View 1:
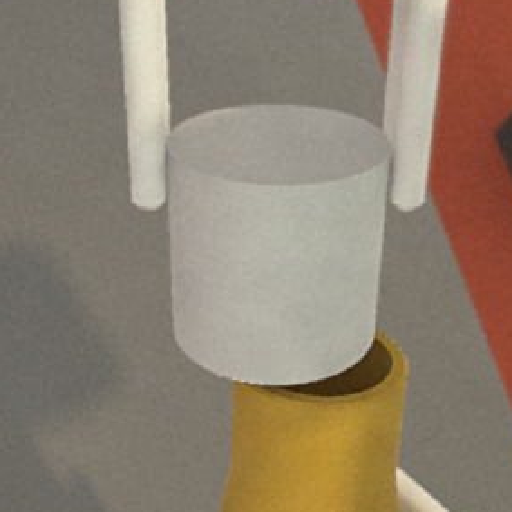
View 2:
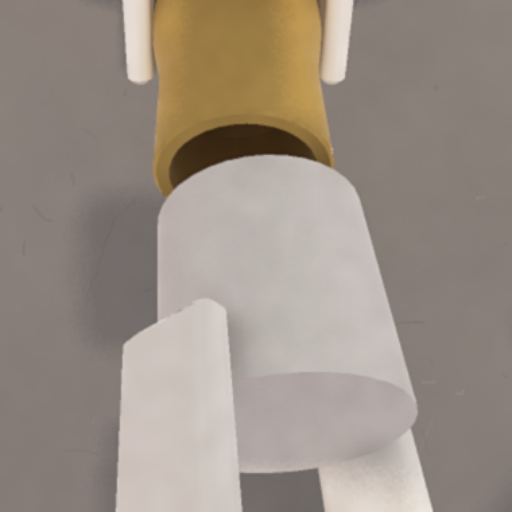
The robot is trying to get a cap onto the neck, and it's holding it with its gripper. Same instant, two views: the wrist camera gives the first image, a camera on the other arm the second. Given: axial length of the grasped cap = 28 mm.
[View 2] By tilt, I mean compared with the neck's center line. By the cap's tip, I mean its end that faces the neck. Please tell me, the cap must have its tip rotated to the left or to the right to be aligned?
To the right.
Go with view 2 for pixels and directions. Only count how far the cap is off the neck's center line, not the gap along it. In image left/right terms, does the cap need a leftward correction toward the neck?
Yes
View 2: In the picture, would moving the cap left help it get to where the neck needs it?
Yes
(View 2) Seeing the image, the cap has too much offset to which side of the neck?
The right
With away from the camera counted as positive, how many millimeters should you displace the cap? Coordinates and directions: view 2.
-7 mm
